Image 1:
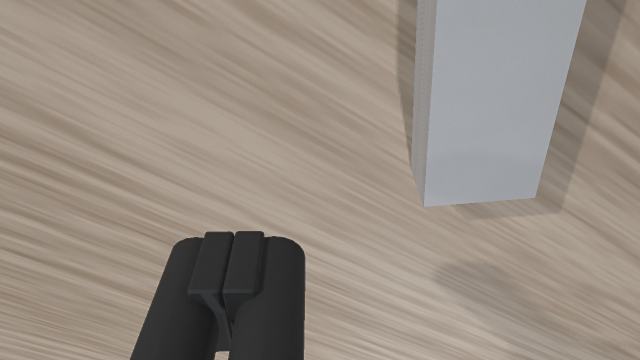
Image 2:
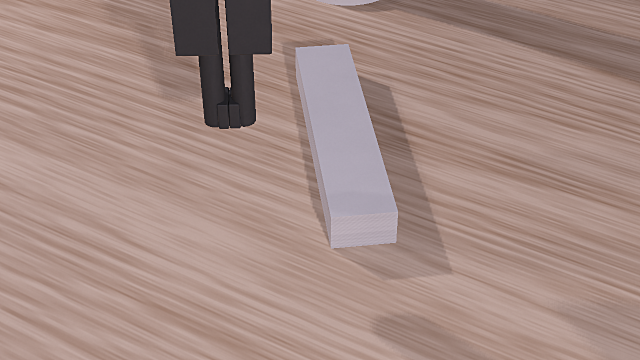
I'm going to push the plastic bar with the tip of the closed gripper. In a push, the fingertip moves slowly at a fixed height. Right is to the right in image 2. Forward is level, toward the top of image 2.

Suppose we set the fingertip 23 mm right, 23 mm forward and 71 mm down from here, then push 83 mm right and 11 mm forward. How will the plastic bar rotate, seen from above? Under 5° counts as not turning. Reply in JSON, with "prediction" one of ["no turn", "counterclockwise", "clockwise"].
{"prediction": "counterclockwise"}
